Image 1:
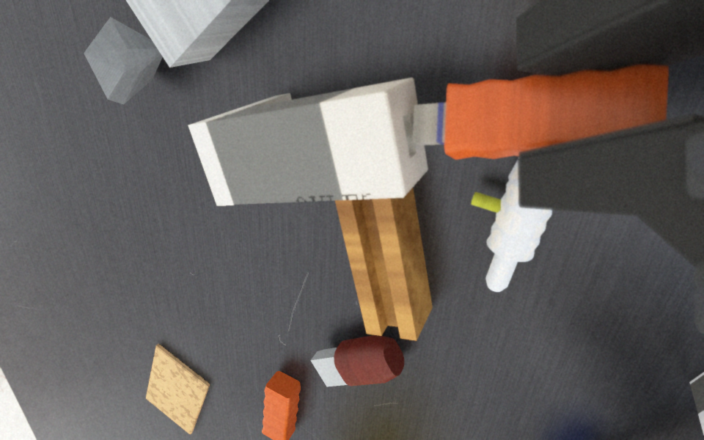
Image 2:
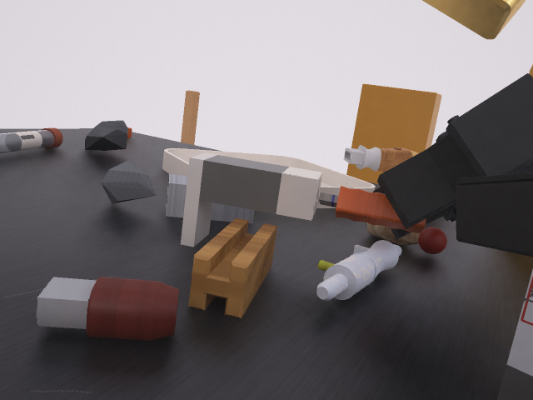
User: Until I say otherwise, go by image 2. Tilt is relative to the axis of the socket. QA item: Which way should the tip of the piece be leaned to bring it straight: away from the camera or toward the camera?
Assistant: The tip should be leaned 3.6° toward the camera.
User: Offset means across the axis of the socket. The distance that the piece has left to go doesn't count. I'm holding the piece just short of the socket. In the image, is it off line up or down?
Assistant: down
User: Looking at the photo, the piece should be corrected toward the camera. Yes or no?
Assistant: Yes
